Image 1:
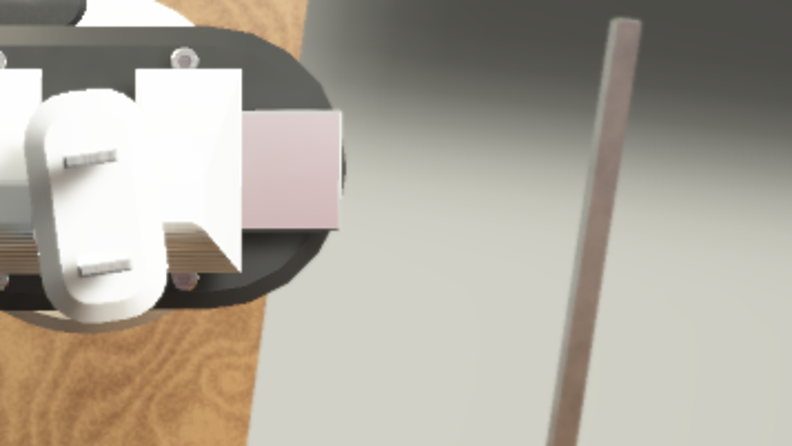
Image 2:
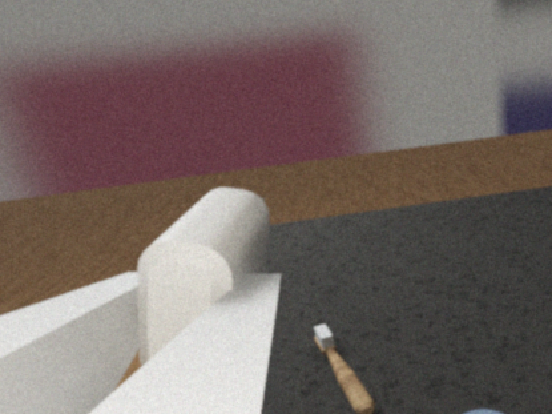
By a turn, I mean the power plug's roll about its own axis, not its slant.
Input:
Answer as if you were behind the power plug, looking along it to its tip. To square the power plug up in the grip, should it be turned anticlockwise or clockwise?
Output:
anticlockwise
